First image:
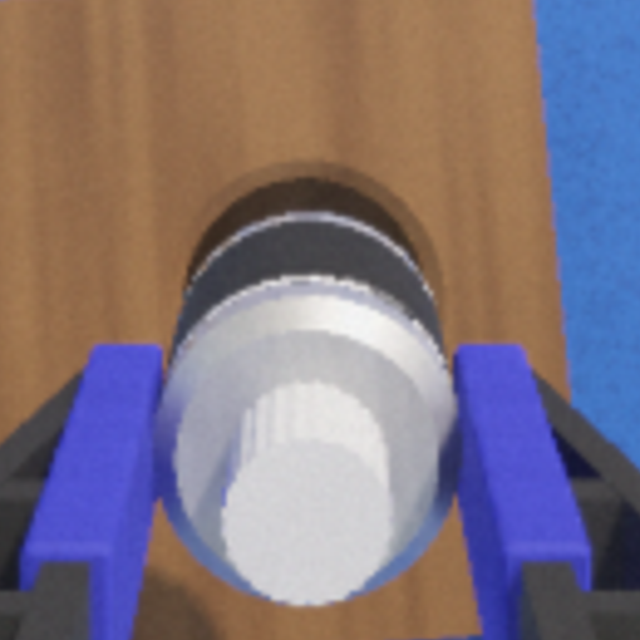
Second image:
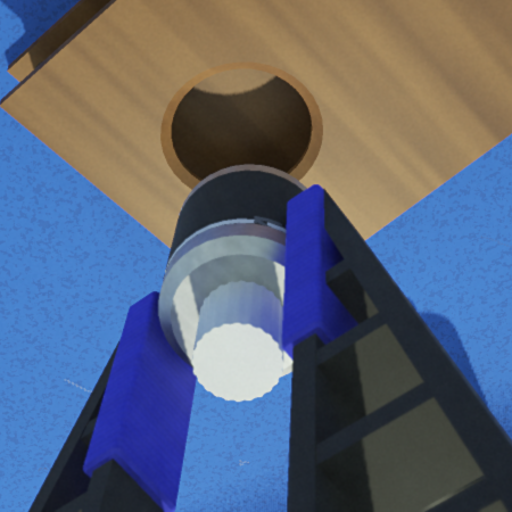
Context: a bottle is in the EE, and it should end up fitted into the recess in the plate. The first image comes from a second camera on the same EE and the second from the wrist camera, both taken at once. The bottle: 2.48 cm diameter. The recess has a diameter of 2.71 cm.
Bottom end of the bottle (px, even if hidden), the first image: (308, 338)
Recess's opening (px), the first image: (304, 304)
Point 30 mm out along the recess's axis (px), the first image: (308, 331)
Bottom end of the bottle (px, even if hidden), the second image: (251, 228)
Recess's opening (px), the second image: (242, 135)
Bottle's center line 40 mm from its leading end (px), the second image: (238, 352)
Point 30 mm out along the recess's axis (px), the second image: (253, 225)
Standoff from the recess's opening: 31 mm
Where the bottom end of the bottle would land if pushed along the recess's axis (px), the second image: (240, 133)
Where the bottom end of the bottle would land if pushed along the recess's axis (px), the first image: (304, 308)
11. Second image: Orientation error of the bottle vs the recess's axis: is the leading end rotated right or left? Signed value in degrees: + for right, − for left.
5
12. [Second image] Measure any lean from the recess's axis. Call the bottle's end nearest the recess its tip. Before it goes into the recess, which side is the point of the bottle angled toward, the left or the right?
It's angled toward the right.
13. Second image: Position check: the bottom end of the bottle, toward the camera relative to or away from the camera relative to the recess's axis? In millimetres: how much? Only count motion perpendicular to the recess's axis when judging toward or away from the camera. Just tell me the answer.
0 mm
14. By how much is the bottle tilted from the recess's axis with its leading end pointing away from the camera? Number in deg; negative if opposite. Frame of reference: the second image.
10
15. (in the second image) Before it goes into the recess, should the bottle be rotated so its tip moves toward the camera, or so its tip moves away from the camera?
It should be rotated so its tip moves toward the camera.
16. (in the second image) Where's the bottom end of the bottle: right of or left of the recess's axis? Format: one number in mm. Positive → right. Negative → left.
0
